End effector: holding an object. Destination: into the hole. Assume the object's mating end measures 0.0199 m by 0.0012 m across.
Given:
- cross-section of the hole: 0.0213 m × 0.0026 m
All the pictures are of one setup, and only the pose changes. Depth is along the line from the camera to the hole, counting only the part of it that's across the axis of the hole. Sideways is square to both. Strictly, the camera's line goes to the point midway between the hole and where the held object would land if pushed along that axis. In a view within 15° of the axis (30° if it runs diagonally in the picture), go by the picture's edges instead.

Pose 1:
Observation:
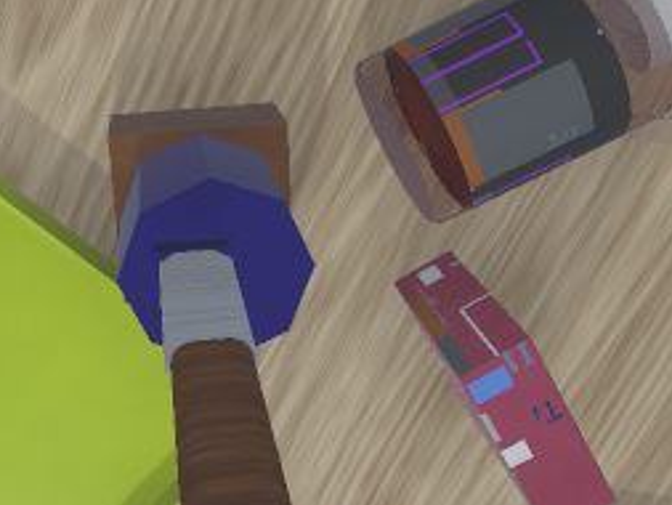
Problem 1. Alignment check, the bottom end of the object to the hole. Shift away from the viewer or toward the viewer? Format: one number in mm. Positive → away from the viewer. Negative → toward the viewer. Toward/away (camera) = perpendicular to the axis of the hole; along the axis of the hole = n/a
0.0
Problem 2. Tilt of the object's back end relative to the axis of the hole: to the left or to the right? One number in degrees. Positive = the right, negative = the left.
0
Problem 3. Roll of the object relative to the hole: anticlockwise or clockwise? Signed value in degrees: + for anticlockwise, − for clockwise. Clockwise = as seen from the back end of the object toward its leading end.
0
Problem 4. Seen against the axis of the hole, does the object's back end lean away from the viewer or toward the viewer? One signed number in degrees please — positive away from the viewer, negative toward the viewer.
0
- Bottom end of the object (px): (193, 252)
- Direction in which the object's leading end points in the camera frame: [-0.07, -0.32, 0.95]

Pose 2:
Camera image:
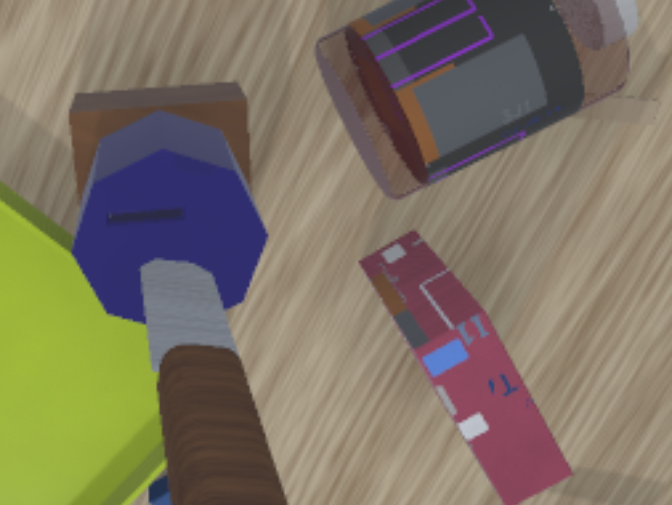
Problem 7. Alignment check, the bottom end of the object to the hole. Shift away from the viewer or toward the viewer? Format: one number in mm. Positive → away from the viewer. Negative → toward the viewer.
-9.9
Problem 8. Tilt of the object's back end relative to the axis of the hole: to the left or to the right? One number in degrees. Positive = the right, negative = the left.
2
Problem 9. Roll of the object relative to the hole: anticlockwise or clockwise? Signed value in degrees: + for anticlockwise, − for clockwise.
-13
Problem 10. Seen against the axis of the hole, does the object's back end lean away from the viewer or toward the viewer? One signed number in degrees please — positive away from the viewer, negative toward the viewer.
-1
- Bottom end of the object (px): (174, 261)
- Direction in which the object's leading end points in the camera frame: [-0.11, -0.30, 0.95]

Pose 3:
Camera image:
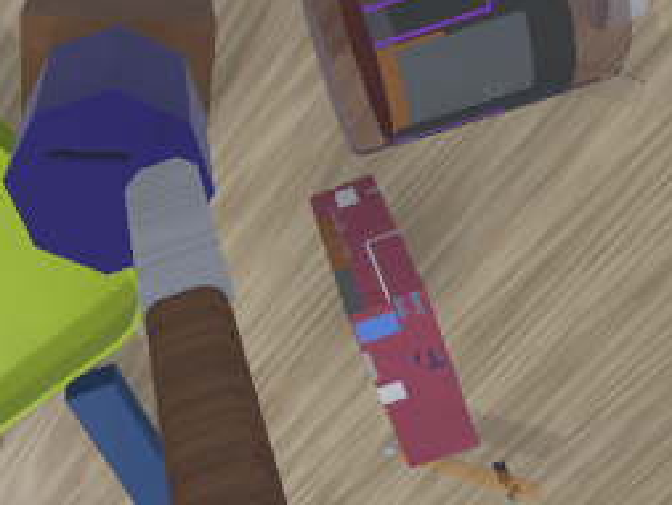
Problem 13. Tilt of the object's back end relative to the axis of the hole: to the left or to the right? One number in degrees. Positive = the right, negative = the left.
5
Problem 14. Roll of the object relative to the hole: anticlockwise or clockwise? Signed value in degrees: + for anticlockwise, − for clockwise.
23
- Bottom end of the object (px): (158, 164)
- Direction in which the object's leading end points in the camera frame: [-0.14, -0.50, 0.85]

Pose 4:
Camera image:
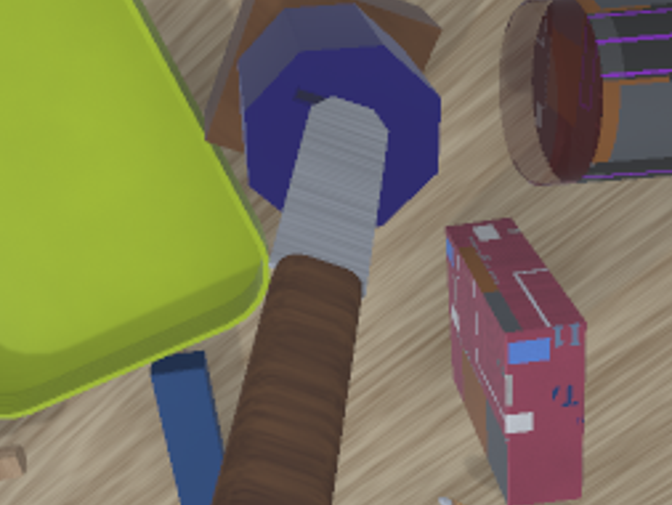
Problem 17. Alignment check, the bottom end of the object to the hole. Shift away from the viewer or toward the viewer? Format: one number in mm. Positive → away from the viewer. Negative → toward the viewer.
5.1
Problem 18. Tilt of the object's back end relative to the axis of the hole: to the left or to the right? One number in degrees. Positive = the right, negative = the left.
-18
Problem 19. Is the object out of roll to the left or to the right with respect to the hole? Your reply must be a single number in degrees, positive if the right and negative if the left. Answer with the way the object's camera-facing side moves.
-4
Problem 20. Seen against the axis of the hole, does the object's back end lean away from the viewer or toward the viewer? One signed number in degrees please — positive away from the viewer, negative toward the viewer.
7
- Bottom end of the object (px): (352, 103)
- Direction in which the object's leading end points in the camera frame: [0.23, -0.61, 0.76]

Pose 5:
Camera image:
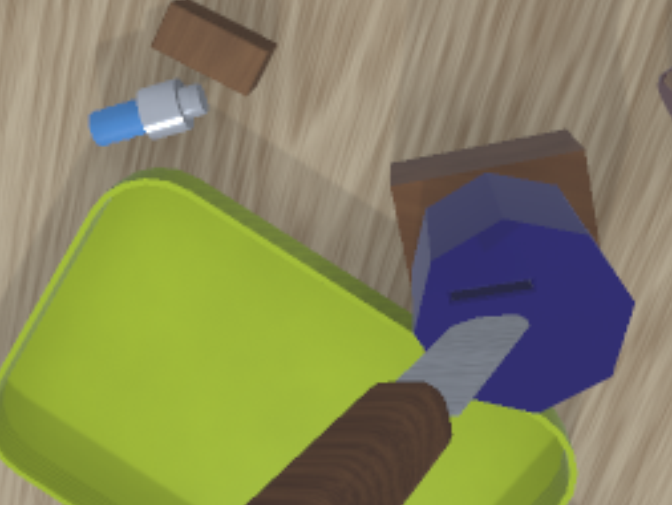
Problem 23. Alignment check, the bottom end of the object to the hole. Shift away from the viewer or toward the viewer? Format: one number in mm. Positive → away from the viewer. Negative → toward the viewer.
-3.3
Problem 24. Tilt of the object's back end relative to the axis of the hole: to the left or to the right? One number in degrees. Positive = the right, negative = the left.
-19
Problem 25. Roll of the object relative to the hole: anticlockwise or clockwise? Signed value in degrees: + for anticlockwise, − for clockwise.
2
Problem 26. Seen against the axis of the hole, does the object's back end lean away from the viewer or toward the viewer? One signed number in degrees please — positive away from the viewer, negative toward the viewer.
-9
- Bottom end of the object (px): (497, 316)
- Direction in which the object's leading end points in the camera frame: [0.53, -0.19, 0.82]

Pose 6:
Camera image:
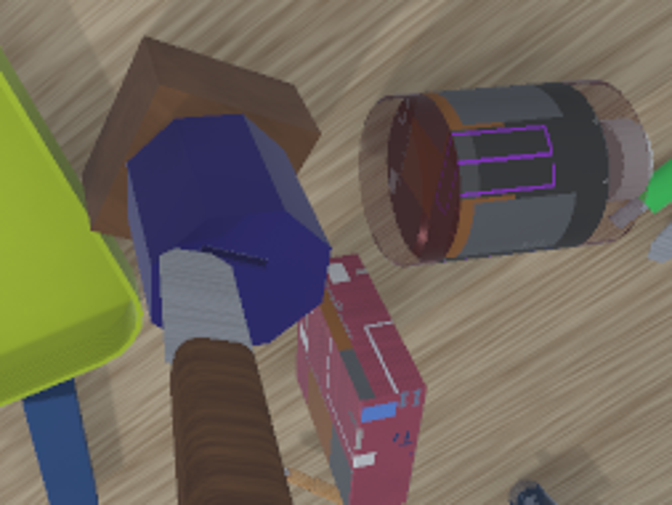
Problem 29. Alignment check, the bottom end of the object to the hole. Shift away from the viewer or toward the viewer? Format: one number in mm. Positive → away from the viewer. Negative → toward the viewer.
9.0
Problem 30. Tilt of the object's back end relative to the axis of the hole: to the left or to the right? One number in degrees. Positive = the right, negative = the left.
-2
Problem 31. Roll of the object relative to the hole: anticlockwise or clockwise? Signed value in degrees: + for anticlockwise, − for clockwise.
11
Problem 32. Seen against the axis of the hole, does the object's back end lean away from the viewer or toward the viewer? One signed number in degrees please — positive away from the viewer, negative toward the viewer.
-21
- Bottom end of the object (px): (193, 252)
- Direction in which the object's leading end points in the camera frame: [-0.07, -0.32, 0.95]

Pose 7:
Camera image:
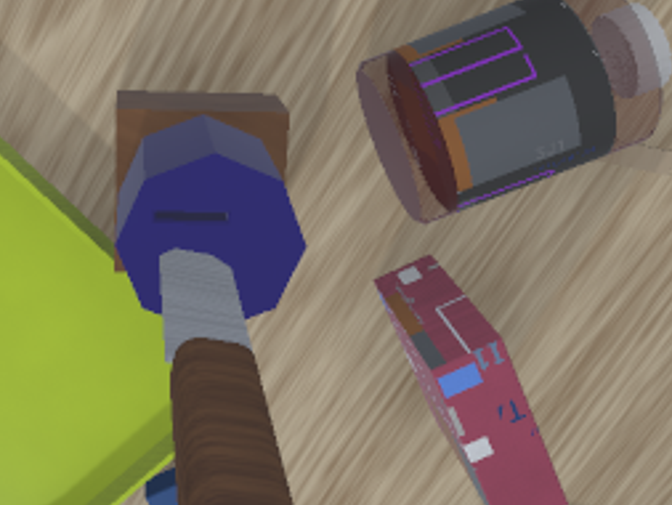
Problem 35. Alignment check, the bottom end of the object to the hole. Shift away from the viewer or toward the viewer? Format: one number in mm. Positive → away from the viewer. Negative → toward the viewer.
-4.6
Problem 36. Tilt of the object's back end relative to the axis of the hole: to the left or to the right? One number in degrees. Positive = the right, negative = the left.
0
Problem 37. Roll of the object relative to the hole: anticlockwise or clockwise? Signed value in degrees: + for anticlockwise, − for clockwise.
-10
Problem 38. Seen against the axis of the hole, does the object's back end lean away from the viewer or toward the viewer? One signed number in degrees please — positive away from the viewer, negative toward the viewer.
0
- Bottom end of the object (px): (193, 252)
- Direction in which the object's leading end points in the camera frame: [-0.07, -0.31, 0.95]

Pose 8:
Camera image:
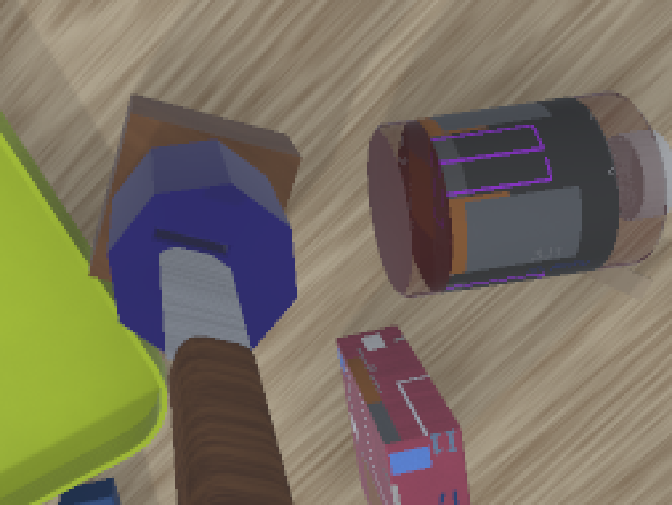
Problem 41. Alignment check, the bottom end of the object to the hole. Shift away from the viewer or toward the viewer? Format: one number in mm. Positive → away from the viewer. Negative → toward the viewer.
0.1
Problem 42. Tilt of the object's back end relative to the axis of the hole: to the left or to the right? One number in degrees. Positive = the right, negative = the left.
0
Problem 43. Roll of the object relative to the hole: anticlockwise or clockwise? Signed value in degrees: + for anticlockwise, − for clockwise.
0
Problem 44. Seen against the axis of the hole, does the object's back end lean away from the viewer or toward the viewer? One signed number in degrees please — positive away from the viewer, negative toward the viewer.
0
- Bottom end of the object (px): (193, 251)
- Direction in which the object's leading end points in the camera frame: [-0.07, -0.32, 0.95]
